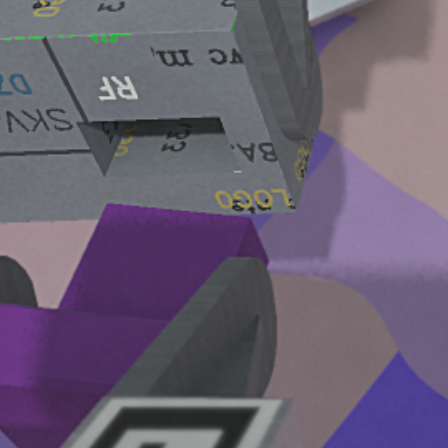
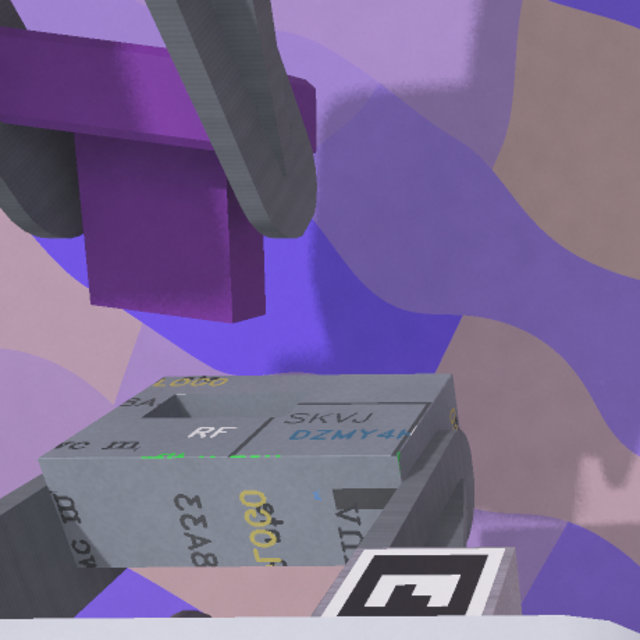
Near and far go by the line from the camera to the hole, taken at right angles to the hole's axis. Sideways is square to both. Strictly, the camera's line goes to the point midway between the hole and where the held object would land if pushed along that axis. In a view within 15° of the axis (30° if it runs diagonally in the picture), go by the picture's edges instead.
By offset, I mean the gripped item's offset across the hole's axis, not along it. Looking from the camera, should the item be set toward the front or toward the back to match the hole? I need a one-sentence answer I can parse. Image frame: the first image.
It should be set toward the front.

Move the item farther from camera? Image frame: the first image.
No

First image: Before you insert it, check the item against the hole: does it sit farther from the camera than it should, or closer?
Farther

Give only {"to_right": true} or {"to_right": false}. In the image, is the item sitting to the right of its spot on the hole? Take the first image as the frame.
{"to_right": true}

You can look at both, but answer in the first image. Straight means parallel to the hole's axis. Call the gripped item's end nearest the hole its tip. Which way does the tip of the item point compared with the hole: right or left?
Right

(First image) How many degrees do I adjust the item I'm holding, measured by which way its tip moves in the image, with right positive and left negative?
-2°

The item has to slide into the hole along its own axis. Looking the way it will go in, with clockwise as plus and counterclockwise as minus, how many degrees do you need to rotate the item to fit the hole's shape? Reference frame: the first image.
-3°

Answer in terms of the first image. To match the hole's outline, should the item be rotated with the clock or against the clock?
against

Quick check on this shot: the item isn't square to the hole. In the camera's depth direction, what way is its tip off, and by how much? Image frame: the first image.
Toward the camera, 10°

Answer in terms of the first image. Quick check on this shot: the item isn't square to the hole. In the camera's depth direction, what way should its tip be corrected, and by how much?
Away from the camera, 10°

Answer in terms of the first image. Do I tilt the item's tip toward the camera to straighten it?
No.
